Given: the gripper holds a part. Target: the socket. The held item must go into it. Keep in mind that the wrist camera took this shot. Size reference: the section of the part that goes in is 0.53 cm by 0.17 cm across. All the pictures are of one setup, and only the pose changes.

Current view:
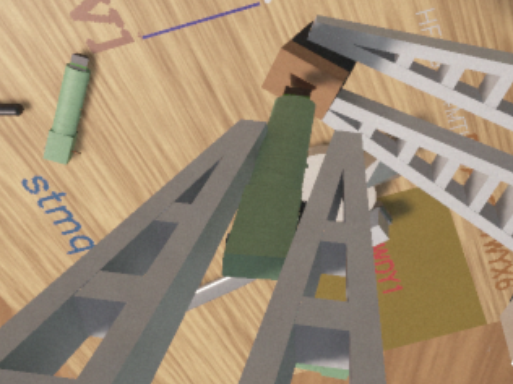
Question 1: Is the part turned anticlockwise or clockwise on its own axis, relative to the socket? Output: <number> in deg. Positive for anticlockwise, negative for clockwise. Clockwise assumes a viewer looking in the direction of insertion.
18

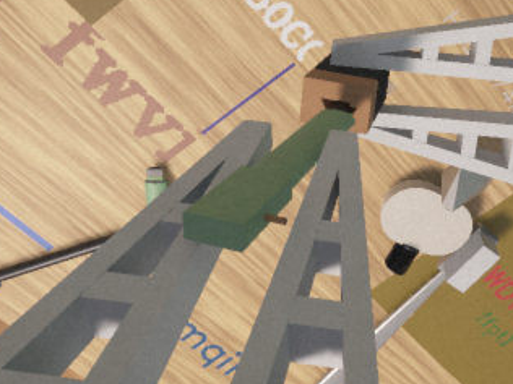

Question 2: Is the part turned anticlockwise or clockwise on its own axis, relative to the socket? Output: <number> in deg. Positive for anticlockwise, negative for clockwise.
3
